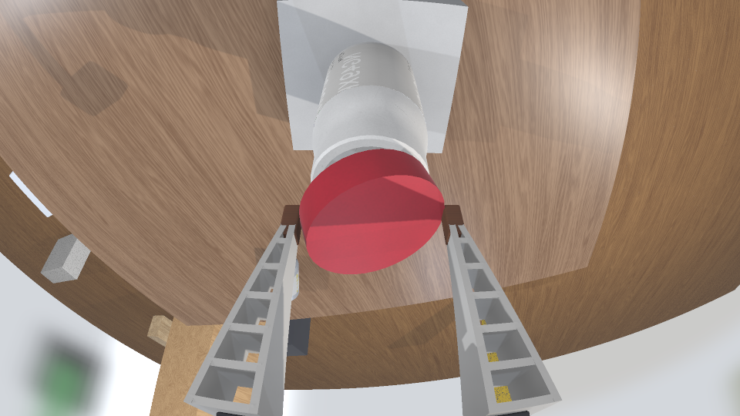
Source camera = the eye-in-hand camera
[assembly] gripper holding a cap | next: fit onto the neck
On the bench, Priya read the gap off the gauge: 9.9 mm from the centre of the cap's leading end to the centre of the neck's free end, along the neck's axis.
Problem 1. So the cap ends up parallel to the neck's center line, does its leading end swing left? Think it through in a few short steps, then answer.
Leading end at (366, 204)
10 mm back along its center line: (374, 221)
If it were straight, that would be at (366, 222)
The difference has a component of 7.8 px right
At about 2.51 px/mm, that's 7.8 / 2.51 = 3.1 mm
Its tail end leans asin(3.1 / 10) = 18° that way, so its leading end points left
So: no

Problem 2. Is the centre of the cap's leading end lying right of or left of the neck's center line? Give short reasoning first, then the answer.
Leading end at (366, 204), neck at (370, 186)
Gap along the axis ≈ 9.9 mm
Pushed straight on, it lands at (366, 187)
Its miss has a component of 3.5 px left
Scale that way ≈ 2.29 px/mm
Offset = 3.5 / 2.29 = 1.5 mm
So: left

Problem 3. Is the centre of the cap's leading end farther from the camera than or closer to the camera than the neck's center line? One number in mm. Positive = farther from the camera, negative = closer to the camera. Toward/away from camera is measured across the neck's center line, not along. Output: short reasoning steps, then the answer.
Leading end at (366, 204), neck at (370, 186)
Gap along the axis ≈ 9.9 mm
Pushed straight on, it lands at (366, 187)
Its miss has a component of 1.6 px farther from the camera
Scale that way ≈ 1.67 px/mm
Offset = 1.6 / 1.67 = 1.0 mm
So: 1.0

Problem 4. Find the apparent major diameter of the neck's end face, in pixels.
115 px

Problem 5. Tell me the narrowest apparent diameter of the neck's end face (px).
84 px

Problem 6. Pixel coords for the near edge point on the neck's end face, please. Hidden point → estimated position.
(370, 138)

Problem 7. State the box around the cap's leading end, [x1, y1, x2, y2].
[298, 148, 428, 247]

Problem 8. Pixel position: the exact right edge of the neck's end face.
(427, 186)

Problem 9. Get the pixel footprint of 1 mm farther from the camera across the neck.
1.7

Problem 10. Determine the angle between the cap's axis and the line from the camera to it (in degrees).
49°

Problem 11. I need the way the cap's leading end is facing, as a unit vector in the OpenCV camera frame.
[-0.31, -0.70, 0.64]
